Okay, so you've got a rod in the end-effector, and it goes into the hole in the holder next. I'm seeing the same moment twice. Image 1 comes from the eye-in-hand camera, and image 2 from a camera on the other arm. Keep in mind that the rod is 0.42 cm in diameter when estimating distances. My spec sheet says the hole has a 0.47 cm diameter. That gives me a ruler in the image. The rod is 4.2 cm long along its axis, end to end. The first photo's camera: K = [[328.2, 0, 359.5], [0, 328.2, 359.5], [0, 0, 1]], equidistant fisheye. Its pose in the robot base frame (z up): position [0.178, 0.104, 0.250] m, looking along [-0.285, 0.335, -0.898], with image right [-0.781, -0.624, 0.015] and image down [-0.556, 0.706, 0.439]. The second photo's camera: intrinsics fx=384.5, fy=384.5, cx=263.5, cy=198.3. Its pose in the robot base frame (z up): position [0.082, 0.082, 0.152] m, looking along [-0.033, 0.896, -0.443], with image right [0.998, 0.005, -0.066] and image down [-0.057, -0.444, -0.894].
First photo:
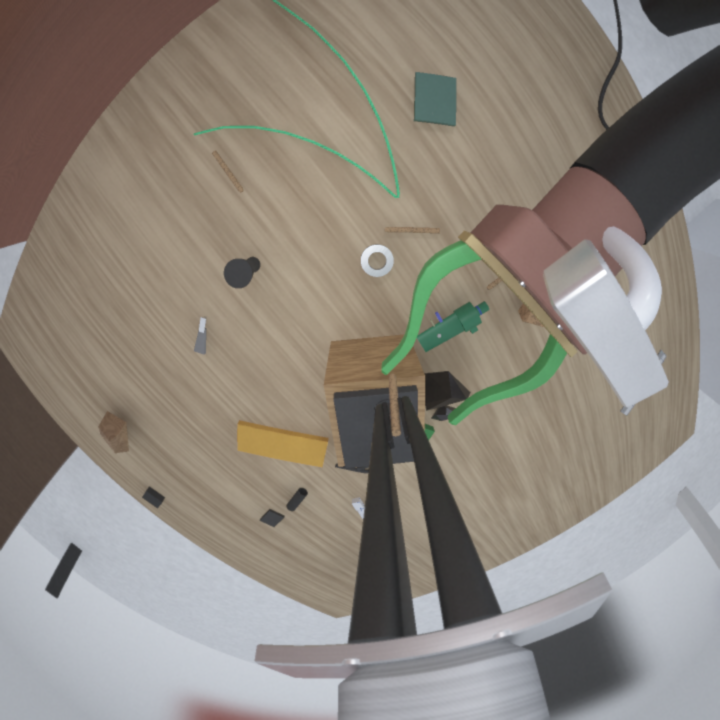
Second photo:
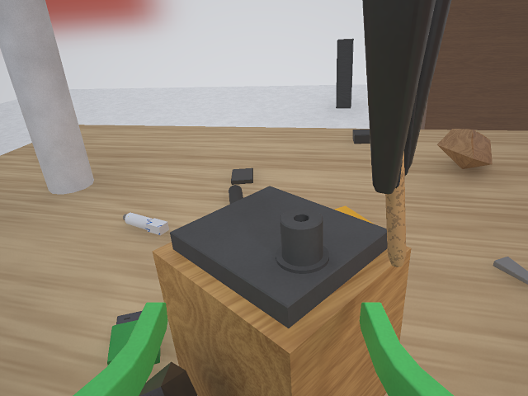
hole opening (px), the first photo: [389, 424]
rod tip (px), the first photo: [392, 375]
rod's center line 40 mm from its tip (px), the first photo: [395, 430]
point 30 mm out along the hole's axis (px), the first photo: [394, 458]
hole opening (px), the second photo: [301, 217]
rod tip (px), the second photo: [397, 264]
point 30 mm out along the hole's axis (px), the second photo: [298, 120]
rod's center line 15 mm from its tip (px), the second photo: [395, 205]
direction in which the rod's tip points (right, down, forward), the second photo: [0.13, 0.95, 0.29]
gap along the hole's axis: 0.4 mm
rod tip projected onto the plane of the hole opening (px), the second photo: [397, 265]
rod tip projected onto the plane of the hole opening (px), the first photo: [392, 375]
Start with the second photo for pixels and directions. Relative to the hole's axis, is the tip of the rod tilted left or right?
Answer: right
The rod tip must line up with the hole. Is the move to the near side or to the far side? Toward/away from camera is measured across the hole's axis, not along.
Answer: far side
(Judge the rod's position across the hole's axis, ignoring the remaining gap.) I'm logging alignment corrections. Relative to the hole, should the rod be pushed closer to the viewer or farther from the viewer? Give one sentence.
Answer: It should be pushed farther from the viewer.
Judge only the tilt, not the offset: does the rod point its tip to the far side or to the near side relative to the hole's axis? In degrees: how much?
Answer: near side, 8.3°
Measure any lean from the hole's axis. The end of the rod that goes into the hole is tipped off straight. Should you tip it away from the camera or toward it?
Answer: away
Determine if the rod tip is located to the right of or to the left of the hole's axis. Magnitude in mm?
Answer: right, 25.6 mm
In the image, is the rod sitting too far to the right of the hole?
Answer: Yes
